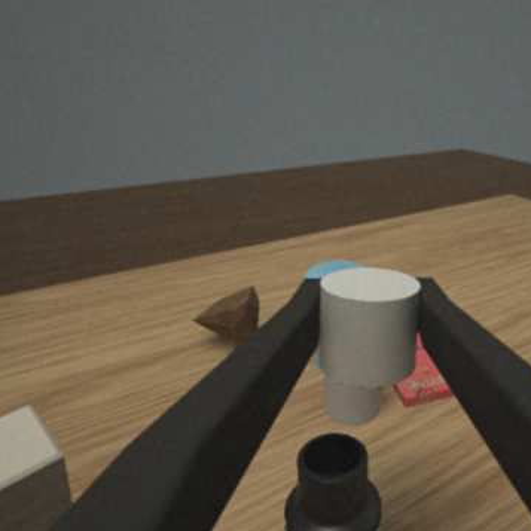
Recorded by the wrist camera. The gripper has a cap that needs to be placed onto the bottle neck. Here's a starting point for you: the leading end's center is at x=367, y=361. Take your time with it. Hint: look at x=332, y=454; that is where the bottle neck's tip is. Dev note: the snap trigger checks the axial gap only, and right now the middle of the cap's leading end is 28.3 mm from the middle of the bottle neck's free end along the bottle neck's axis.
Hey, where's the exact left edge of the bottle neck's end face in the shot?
x=297, y=456
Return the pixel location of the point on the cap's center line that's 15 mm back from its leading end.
x=369, y=309
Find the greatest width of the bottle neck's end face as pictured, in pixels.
71
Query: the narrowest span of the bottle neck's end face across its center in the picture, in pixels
49
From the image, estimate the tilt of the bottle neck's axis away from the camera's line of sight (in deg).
52.9
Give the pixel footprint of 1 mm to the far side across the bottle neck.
2.5
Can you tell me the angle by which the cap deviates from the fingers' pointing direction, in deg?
90.1
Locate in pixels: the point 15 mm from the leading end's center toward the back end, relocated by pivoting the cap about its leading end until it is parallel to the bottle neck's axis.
x=367, y=309
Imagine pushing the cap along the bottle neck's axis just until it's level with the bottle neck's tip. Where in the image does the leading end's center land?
x=367, y=456
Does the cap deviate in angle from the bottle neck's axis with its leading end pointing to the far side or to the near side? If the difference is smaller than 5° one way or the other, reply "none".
none
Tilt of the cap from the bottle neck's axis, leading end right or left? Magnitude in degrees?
2.1° left
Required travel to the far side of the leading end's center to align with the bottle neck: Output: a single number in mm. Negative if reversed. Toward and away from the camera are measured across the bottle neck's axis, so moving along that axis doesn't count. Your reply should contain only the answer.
1
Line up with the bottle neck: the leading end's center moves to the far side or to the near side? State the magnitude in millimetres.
1 mm to the far side
